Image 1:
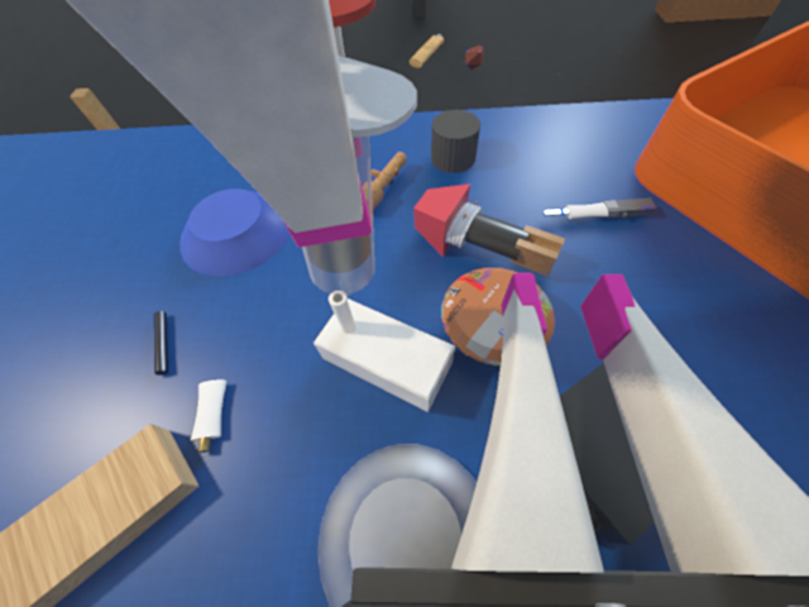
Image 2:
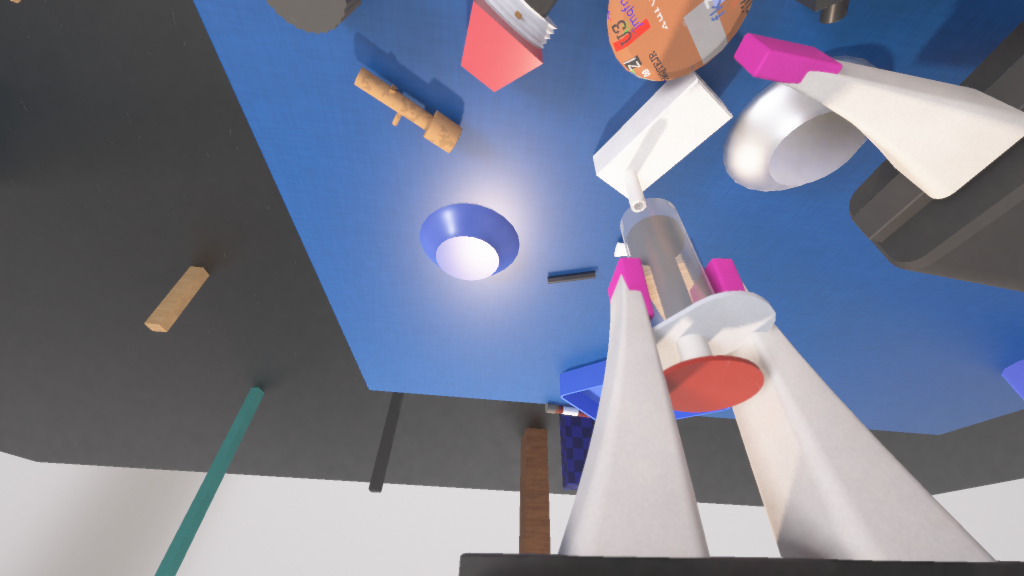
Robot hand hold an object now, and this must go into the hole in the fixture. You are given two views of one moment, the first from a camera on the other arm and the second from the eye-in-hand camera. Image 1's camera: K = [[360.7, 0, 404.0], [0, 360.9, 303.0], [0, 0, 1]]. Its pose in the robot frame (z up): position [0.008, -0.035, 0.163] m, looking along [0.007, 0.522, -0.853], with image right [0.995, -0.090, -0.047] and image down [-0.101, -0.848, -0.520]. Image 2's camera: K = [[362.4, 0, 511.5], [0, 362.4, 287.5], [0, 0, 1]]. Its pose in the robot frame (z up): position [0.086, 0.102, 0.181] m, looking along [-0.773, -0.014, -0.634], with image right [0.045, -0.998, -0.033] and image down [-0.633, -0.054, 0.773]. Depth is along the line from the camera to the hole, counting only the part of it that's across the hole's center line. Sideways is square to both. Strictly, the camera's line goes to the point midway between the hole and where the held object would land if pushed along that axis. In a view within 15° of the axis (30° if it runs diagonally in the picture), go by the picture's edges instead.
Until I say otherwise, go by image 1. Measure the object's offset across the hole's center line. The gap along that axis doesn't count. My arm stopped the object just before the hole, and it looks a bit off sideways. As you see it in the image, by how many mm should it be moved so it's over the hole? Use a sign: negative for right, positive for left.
+3.9 mm

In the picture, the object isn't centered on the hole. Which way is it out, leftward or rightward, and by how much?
Rightward, 3.9 mm

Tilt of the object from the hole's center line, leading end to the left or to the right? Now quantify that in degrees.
5° left

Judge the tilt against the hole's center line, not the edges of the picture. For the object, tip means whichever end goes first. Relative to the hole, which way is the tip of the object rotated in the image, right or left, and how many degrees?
Left, 5 degrees

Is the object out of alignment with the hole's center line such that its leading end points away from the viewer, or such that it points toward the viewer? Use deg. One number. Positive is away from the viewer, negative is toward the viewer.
0

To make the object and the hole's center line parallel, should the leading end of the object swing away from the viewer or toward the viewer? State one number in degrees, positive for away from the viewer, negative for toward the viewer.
0
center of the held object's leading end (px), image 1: (346, 292)
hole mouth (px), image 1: (337, 297)
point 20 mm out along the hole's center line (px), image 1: (325, 267)
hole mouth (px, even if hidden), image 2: (638, 206)
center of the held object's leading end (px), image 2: (641, 202)
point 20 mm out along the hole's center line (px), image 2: (647, 235)
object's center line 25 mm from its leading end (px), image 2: (653, 236)
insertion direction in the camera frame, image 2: [0.03, -0.77, 0.63]
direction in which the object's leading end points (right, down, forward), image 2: [0.06, -0.71, 0.70]
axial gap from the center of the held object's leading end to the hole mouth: 2.2 mm
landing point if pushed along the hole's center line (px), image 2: (640, 199)
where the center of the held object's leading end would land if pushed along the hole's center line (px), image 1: (347, 295)

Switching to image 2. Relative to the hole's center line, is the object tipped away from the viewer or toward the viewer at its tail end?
toward

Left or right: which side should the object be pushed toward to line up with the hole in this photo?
left

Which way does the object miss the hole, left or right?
right
